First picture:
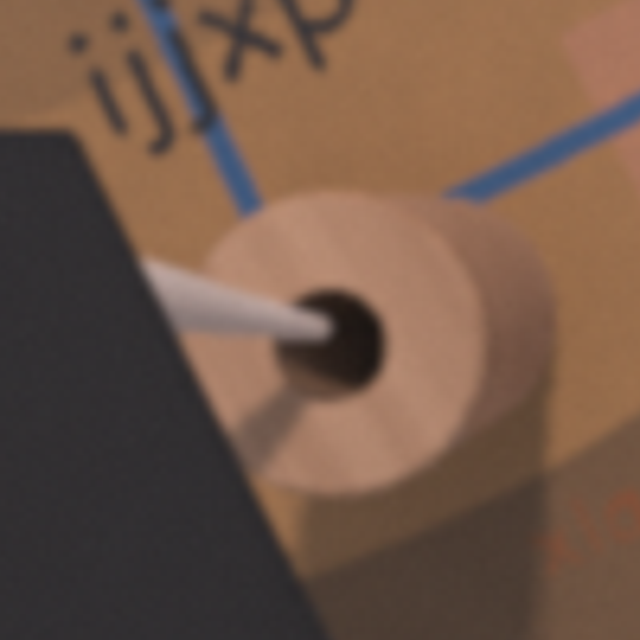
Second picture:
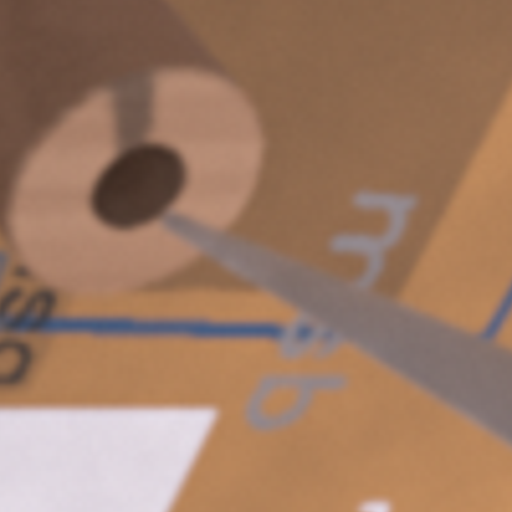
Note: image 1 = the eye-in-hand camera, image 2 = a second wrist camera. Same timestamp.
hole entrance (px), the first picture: [330, 345]
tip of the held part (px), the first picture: [320, 328]
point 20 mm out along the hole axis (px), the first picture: [261, 363]
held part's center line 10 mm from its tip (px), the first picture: [231, 312]
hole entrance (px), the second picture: [139, 187]
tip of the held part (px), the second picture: [168, 219]
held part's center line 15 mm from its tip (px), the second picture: [333, 303]
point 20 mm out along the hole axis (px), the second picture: [270, 369]
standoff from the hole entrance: 3.1 mm
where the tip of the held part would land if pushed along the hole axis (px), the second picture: [149, 194]
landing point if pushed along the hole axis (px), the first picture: [329, 326]
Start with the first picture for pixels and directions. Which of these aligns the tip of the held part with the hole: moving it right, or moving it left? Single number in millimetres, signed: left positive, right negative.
0.0
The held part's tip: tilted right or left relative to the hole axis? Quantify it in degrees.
right, 20°
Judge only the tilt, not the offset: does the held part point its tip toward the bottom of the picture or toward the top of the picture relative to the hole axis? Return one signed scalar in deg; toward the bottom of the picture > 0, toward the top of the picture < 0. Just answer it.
+8
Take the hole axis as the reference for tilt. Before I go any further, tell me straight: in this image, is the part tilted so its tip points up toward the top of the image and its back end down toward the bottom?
No
